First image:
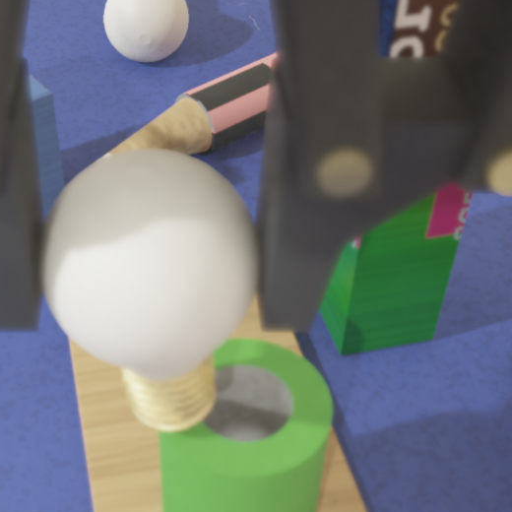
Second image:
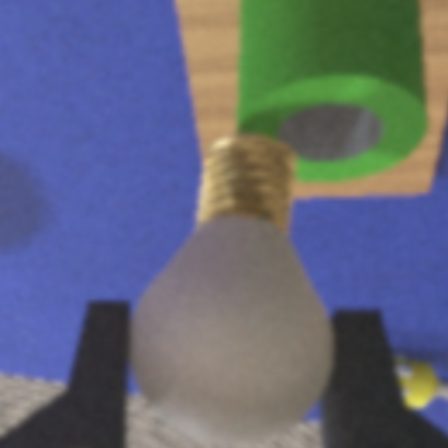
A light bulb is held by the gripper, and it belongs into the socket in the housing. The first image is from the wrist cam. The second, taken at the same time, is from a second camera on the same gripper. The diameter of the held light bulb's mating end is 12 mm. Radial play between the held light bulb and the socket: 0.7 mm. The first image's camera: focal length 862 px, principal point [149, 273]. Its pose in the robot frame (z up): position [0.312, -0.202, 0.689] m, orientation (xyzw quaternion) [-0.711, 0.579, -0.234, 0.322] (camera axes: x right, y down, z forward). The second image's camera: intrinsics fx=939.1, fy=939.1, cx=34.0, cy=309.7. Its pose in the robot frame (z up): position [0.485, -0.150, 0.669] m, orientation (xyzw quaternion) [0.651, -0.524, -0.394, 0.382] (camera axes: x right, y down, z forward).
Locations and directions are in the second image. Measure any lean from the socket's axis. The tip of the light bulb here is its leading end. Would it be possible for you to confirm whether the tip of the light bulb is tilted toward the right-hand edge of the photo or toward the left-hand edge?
It is tilted toward the right-hand edge.
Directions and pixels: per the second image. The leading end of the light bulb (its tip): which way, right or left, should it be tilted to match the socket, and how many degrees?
Left, 5°
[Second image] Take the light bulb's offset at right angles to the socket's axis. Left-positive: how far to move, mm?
-9.9 mm
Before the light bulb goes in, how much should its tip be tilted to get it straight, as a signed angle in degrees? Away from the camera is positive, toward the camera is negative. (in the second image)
+4°
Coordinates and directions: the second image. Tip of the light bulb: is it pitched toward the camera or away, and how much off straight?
Toward, 4°
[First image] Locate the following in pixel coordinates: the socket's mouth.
[243, 402]
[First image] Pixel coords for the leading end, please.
[172, 394]
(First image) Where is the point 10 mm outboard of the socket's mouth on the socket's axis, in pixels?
[246, 353]
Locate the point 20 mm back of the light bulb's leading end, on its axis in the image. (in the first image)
[155, 298]
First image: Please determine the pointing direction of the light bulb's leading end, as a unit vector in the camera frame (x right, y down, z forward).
[0.11, 0.67, 0.73]
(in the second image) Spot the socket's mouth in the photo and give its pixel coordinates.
[329, 134]
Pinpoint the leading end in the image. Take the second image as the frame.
[251, 155]
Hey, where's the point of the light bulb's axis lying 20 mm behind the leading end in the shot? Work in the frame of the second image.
[234, 296]
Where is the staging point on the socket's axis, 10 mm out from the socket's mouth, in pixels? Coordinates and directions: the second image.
[330, 200]
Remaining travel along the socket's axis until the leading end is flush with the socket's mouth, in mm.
3.2 mm
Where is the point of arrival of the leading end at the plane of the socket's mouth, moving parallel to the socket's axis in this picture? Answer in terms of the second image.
[252, 134]
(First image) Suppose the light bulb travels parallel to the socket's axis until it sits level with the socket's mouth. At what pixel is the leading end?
[172, 409]
